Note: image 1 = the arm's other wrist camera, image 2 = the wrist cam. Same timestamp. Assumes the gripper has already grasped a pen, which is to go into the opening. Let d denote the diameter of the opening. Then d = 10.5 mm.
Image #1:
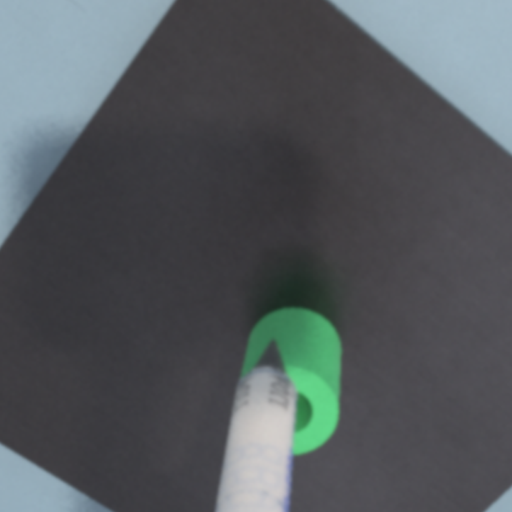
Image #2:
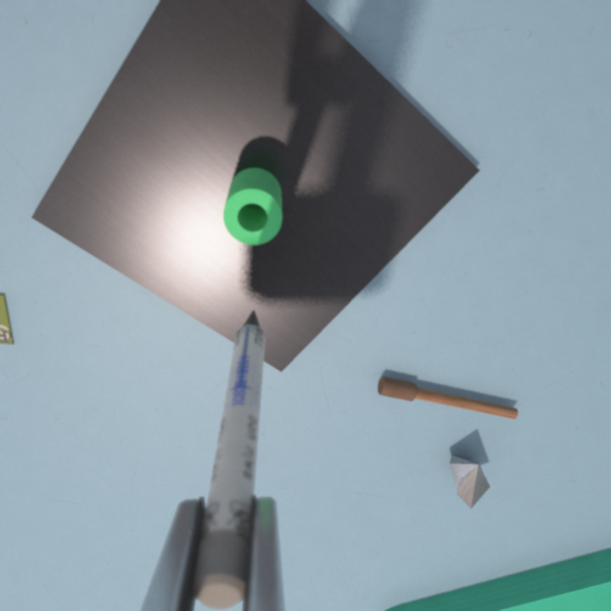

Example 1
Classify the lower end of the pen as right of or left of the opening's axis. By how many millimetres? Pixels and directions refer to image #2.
Right, 3 mm
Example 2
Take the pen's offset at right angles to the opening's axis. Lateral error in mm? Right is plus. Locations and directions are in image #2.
3 mm
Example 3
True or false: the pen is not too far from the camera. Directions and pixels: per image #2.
False
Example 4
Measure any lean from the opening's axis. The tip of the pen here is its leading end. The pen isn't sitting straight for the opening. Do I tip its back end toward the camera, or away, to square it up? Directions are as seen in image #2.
Away
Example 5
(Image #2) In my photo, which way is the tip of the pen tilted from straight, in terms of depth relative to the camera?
Away from the camera
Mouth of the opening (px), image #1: [286, 411]
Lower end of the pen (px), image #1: [273, 341]
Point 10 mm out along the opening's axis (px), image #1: [283, 439]
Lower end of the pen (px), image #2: [253, 311]
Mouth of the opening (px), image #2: [252, 217]
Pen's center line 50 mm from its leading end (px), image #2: [241, 408]
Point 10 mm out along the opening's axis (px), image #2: [251, 228]
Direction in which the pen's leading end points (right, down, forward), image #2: [-0.03, -0.48, 0.88]
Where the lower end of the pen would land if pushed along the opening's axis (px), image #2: [255, 283]
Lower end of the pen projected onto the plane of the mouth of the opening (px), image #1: [281, 292]
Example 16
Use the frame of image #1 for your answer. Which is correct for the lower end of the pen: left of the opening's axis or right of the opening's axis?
Left
